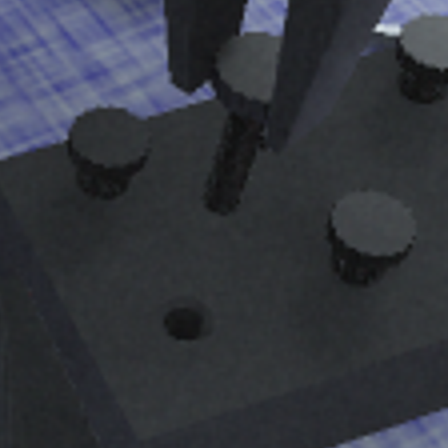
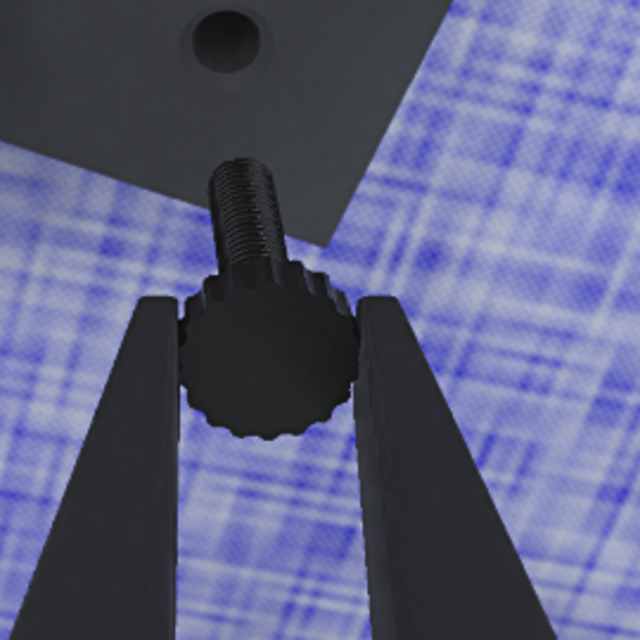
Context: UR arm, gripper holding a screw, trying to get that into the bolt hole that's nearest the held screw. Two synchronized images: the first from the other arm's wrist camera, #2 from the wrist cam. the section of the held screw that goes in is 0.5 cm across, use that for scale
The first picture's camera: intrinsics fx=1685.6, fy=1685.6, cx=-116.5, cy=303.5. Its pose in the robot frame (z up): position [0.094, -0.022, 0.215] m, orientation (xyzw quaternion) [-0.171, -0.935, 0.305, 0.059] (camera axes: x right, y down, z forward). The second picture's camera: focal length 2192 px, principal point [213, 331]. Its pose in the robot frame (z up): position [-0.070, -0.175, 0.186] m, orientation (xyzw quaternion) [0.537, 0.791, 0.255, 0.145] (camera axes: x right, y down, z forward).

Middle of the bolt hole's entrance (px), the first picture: [186, 319]
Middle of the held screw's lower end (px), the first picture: [220, 202]
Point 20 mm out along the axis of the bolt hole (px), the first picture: [209, 230]
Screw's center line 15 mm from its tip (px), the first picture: [246, 122]
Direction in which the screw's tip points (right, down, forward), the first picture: [-0.06, 0.60, 0.80]
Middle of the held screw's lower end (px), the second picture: [240, 185]
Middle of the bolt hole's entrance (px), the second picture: [226, 48]
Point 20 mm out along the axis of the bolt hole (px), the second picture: [239, 167]
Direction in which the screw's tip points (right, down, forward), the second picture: [-0.07, -0.52, 0.85]
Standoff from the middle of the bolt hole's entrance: 24.8 mm
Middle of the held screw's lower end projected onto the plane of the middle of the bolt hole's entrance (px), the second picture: [224, 34]
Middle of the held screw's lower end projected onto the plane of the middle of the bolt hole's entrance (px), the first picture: [190, 313]
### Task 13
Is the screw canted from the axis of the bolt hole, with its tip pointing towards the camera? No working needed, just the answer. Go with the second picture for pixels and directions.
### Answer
No
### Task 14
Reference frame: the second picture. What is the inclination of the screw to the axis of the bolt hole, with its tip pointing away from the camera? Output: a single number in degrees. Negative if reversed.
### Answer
3
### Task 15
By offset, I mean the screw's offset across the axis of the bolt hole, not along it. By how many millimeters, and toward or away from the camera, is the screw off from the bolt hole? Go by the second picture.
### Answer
1.2 mm toward the camera.
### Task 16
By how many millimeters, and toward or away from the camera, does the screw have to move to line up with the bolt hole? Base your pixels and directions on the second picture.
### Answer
1.2 mm away from the camera.
